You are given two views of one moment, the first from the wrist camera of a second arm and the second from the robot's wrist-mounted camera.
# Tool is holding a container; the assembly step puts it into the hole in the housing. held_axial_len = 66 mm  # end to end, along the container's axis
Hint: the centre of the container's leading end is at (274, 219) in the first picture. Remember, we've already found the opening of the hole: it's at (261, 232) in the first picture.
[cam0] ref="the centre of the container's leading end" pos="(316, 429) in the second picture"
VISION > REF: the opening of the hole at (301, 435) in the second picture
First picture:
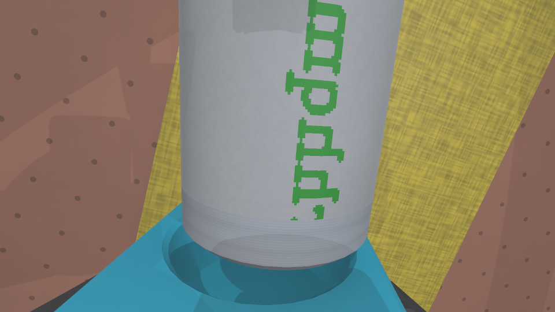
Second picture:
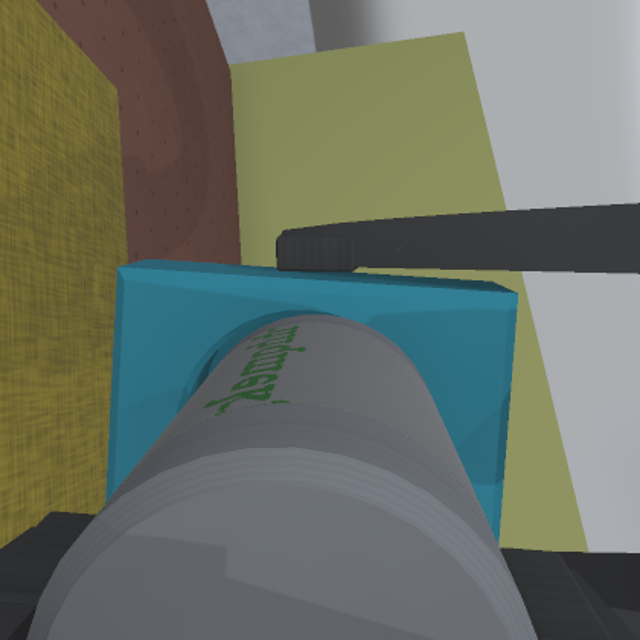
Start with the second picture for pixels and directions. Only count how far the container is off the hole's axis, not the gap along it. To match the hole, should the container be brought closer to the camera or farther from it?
Farther
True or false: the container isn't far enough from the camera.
True
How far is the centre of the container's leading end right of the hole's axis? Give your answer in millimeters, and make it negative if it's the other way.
3
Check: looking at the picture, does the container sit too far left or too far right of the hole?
Too far right
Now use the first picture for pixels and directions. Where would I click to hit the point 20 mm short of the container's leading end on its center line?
(280, 135)
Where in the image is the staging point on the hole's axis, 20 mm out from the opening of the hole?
(266, 154)
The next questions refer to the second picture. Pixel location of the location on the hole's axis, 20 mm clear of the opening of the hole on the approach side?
(294, 480)
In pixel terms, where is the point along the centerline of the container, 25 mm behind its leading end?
(308, 491)
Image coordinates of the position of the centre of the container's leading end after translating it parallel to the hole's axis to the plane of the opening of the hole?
(317, 419)
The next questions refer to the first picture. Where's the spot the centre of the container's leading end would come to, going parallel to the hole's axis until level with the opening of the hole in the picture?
(272, 239)
